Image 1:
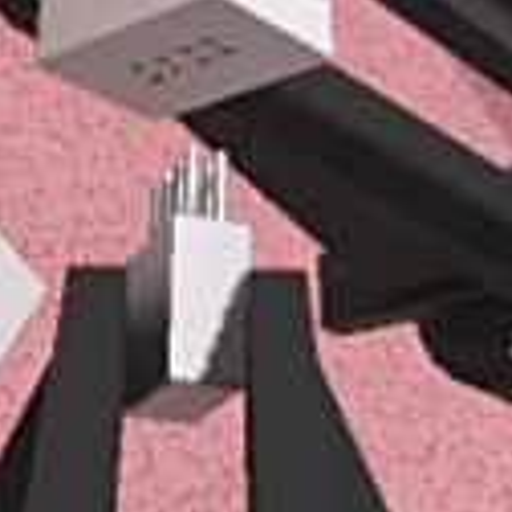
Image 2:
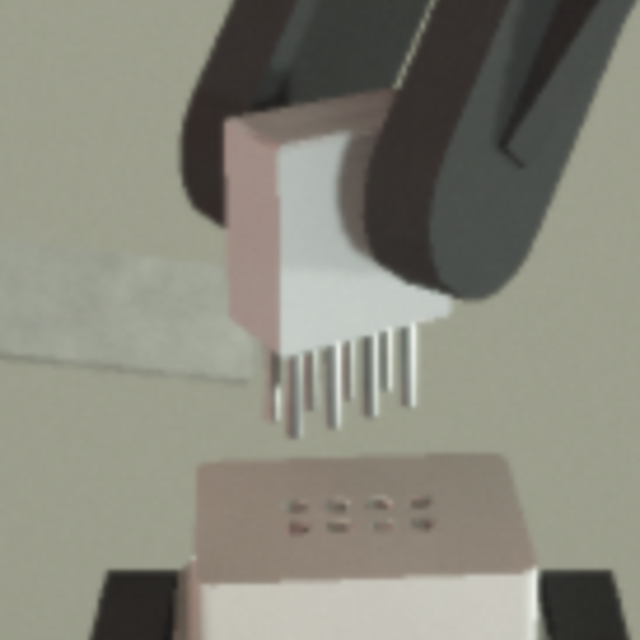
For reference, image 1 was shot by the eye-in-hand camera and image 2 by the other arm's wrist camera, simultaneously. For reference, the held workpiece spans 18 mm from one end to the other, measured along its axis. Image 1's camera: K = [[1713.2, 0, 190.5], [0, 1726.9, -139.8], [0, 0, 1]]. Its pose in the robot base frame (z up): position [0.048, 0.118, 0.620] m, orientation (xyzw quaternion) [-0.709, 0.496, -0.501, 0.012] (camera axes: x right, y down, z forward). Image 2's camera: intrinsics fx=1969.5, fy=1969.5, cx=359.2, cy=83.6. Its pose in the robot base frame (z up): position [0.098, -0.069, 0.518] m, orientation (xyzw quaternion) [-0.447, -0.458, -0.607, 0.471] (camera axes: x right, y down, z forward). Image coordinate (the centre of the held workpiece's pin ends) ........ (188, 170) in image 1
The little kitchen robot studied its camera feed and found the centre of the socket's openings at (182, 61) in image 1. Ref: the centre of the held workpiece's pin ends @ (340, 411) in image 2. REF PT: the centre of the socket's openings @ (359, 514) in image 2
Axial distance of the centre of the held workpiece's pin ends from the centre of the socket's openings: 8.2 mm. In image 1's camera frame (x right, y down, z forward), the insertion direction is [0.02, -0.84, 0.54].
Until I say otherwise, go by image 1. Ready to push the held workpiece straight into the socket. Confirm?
No. Roll the held workpiece 28° clockwise, as seen from its back end. Move the held workpiece 1 mm left and 3 mm towards the camera. Then push it straight in.
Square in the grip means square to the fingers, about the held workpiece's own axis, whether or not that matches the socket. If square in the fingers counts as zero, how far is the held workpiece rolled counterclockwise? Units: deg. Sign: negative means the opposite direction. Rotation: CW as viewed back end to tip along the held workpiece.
-20
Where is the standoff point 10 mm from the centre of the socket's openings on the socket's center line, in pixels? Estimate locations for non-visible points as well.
(179, 179)
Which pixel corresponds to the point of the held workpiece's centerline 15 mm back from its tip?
(183, 361)
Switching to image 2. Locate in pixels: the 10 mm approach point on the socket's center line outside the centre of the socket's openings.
(359, 363)
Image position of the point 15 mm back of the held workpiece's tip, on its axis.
(339, 167)
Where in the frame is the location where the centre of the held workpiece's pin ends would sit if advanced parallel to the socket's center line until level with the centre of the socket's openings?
(340, 535)
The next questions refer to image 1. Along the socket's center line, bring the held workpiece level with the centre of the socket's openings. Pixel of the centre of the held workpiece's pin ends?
(190, 76)
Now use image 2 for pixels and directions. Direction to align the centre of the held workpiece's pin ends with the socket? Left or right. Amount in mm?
Right, 1 mm
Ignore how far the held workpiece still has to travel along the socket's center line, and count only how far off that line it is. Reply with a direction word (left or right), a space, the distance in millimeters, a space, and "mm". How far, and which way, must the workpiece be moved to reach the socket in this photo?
right 1 mm
